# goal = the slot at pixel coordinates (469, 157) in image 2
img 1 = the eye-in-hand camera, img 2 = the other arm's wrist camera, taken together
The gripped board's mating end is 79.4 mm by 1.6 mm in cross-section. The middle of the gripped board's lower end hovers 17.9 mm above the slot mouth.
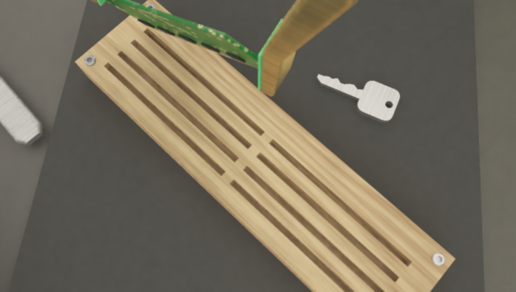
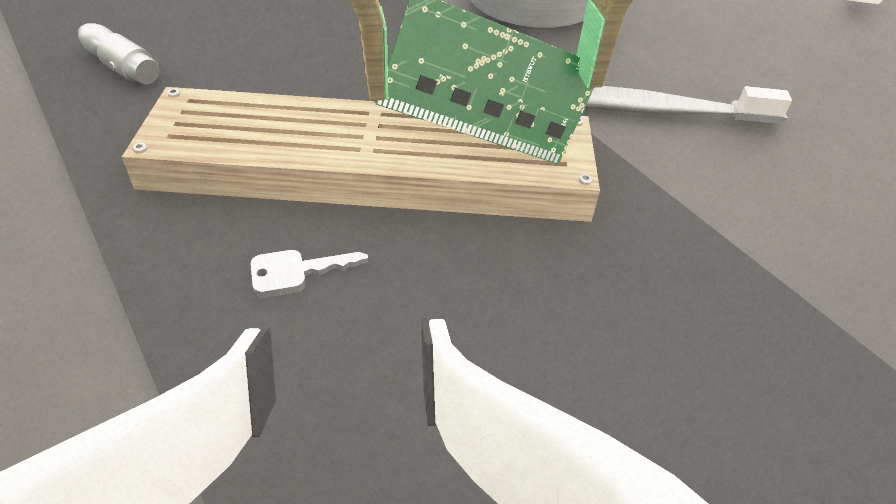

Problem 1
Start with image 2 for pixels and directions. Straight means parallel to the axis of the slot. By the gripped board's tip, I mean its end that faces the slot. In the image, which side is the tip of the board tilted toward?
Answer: Left
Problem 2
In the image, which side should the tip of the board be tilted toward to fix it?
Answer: Right
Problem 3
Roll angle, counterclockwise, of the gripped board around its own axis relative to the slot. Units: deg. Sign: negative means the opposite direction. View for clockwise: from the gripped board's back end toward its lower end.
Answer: +13
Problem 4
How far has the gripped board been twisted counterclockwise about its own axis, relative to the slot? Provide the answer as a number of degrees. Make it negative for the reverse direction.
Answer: +13
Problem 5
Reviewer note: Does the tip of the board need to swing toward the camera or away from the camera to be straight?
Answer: The tip needs to swing 25° away from the camera.
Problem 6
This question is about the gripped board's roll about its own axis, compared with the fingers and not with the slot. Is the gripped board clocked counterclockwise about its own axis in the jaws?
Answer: Yes
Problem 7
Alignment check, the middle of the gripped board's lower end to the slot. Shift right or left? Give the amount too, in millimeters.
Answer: Right, 0.1 mm
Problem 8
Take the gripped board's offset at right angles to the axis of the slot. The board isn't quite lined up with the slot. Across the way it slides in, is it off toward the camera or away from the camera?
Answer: toward
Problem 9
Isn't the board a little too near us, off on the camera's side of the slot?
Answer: Yes
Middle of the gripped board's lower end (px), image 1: (212, 49)
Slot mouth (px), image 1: (201, 79)
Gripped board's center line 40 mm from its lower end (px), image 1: (148, 9)
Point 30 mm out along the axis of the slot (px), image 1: (193, 48)
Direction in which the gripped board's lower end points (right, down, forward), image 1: [0.49, 0.17, 0.86]
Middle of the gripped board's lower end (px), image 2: (471, 135)
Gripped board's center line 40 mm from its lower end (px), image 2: (512, 34)
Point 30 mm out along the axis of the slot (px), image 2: (475, 95)
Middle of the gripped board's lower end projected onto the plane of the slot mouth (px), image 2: (468, 171)
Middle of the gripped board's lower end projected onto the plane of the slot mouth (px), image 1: (215, 67)
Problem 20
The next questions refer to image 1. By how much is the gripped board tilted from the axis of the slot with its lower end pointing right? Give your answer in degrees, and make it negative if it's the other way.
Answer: +30
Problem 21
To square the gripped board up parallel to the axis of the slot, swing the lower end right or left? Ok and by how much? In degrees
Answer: Left, 30°
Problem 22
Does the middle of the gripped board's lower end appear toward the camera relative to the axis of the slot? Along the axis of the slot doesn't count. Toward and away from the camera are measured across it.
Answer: No
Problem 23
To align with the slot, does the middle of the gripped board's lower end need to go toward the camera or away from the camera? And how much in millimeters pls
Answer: Toward, 4.8 mm
